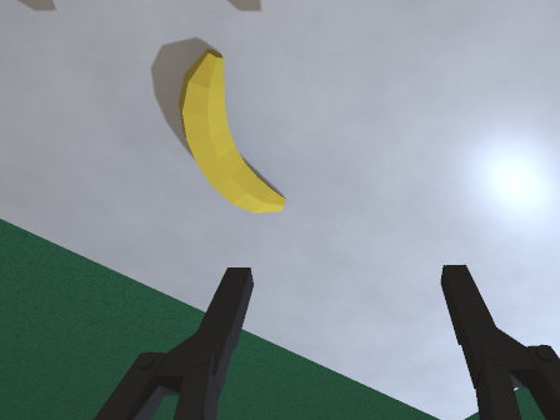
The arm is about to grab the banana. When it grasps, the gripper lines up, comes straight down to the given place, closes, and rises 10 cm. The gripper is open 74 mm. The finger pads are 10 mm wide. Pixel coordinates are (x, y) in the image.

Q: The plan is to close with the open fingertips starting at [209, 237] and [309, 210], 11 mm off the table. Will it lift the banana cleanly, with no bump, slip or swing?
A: No
